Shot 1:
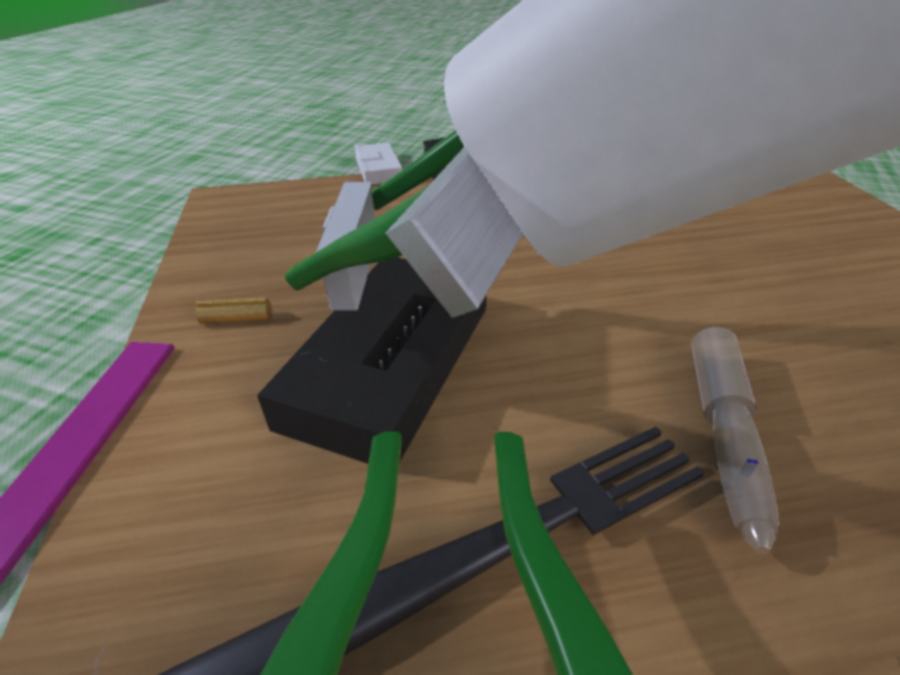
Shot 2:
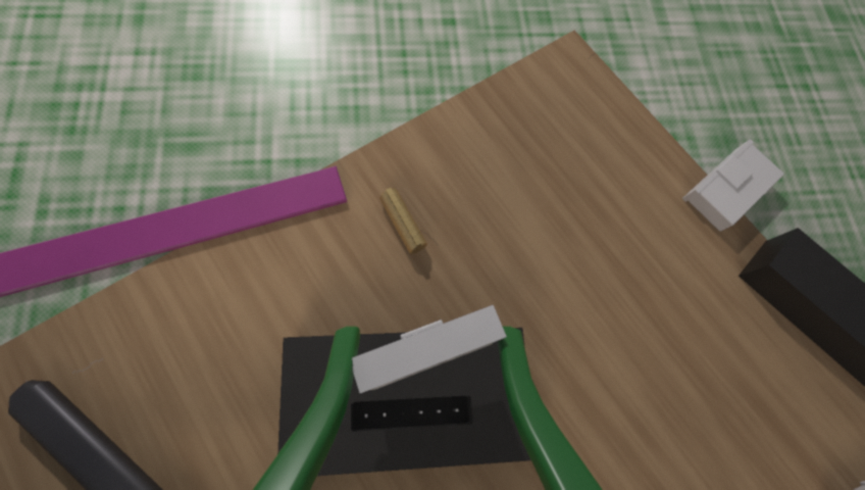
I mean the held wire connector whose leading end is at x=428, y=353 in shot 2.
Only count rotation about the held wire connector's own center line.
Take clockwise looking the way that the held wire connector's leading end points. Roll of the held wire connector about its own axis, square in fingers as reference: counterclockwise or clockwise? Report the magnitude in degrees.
Counterclockwise, 20°

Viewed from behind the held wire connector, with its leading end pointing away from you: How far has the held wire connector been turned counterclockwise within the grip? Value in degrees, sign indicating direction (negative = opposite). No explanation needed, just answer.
+20

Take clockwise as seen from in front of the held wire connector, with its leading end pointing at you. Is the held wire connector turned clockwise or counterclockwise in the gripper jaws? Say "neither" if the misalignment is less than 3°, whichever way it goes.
Clockwise
